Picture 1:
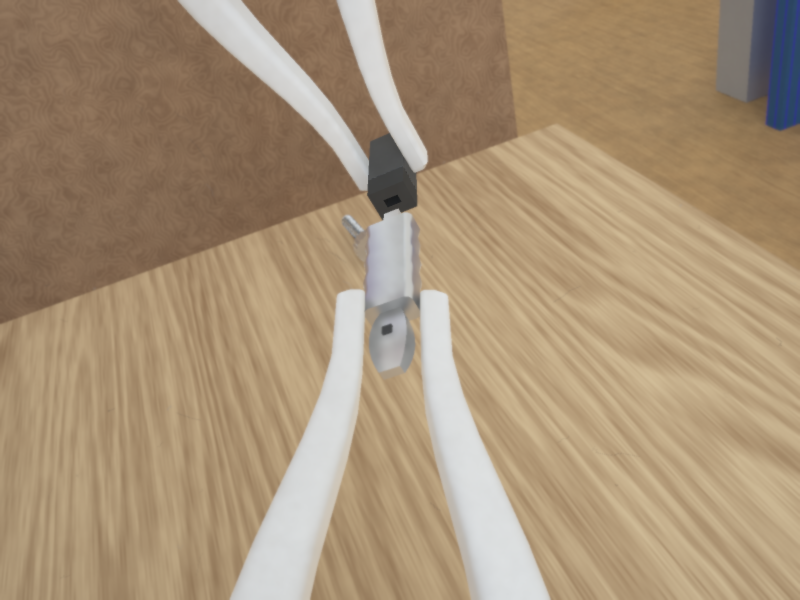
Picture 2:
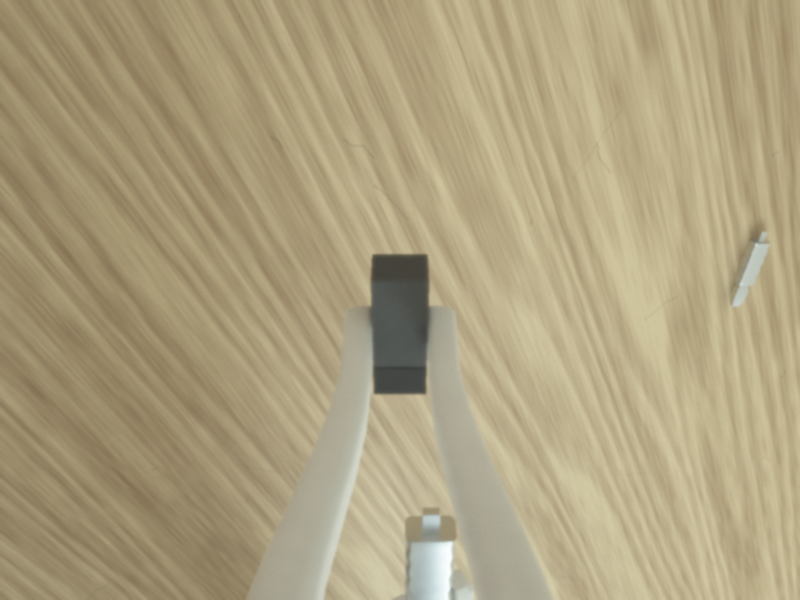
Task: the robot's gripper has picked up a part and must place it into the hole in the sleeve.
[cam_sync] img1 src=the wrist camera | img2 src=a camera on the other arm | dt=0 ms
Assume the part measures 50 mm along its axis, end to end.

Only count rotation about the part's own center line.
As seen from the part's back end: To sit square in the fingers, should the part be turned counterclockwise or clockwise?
clockwise

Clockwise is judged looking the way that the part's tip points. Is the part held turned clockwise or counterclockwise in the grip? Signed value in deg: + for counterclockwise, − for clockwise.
+26.0

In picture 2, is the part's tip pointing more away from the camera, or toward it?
toward
